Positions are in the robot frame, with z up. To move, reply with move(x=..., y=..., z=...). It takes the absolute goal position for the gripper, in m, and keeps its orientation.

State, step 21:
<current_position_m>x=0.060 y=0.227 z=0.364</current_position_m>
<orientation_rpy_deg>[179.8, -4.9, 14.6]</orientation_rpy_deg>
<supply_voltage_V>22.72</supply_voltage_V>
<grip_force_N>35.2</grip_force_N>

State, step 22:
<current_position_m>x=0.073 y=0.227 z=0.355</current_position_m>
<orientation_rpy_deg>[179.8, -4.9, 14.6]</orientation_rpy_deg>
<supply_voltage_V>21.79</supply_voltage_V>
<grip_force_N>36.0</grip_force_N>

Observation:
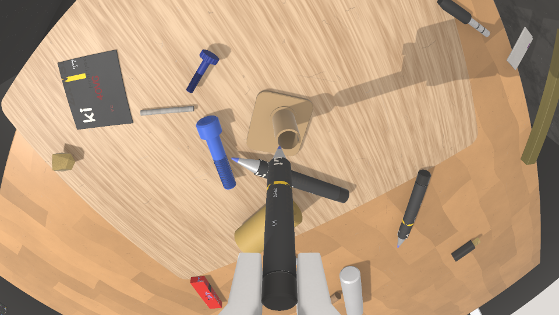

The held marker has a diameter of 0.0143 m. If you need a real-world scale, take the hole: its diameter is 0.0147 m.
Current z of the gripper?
0.355 m

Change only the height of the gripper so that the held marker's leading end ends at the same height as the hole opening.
move(x=0.073, y=0.227, z=0.352)

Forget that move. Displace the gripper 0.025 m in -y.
move(x=0.073, y=0.202, z=0.355)

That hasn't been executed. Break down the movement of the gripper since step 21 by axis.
x=0.013 y=0.000 z=-0.009
